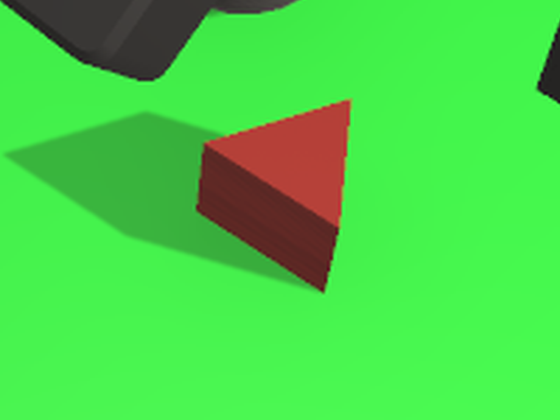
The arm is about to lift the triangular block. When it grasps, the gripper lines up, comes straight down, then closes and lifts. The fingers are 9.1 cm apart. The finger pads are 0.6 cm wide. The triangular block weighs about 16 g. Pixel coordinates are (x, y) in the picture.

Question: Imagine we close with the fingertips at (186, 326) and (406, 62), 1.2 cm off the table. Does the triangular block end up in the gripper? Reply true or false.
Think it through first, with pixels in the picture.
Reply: Way in: clear.
The fingers overlap it by 1.9 cm from their tips.
Width at the pads: 3.0 cm
Once gripped, the pads press on it head-on.
Weight: about 16 g
Center of mass: (291, 190), 0.6 cm horizontally from the middle of where it's gripped
The pads can hold that.
Answer: true
